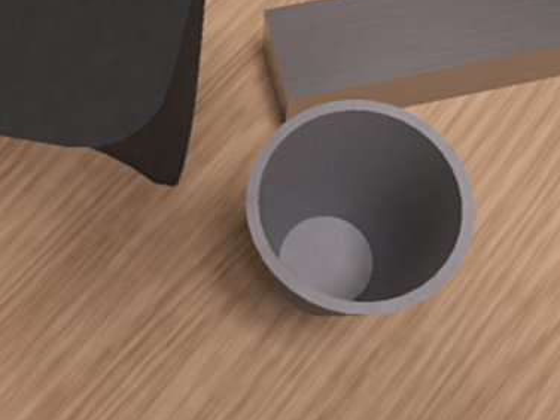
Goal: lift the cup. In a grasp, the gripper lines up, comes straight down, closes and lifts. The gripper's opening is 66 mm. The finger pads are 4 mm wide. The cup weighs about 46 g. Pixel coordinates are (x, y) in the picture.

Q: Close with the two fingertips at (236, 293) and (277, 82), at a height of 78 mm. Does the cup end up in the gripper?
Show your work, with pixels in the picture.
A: Way in: clear.
Between the pads: nothing. They close 3 mm short of it.
Answer: No
